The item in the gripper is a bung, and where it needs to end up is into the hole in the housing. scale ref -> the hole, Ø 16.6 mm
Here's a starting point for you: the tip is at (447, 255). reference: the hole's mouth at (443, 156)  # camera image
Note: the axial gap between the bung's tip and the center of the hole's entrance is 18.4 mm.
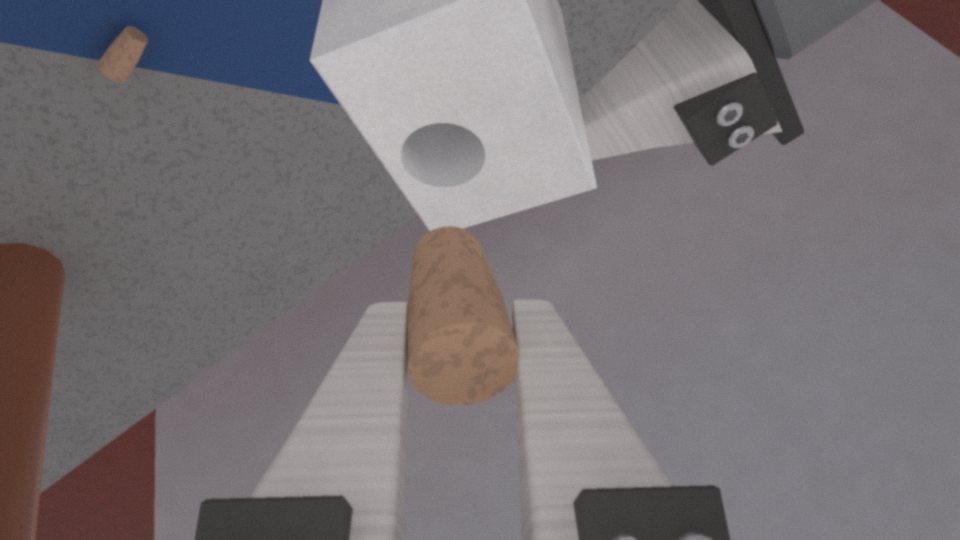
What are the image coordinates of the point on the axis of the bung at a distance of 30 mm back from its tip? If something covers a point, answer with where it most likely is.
(464, 366)
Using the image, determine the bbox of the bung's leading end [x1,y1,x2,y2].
[413, 226, 481, 282]
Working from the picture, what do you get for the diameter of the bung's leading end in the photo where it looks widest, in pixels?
68 px
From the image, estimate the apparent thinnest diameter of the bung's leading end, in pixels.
56 px
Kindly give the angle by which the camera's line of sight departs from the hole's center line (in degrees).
42°
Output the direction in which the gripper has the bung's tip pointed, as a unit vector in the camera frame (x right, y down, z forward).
[-0.12, -0.58, 0.81]
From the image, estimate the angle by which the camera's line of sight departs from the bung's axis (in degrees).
35°
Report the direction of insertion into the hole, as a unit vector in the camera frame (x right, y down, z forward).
[-0.03, -0.78, 0.63]
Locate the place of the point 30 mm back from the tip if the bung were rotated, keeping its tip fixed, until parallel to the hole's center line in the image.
(448, 398)
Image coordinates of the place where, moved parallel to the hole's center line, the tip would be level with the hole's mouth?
(447, 186)
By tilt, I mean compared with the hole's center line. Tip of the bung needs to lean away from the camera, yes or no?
No
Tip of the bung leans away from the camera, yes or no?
Yes
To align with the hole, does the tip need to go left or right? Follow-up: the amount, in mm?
Left, 0.9 mm
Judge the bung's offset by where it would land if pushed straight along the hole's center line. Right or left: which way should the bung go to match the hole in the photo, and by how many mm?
Left, 0.9 mm
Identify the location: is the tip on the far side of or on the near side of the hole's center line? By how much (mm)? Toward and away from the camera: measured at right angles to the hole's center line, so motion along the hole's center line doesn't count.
Far side, 8.1 mm
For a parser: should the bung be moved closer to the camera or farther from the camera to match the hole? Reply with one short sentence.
It should be moved closer to the camera.
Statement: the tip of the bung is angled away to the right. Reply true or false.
false
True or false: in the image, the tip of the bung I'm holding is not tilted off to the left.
False
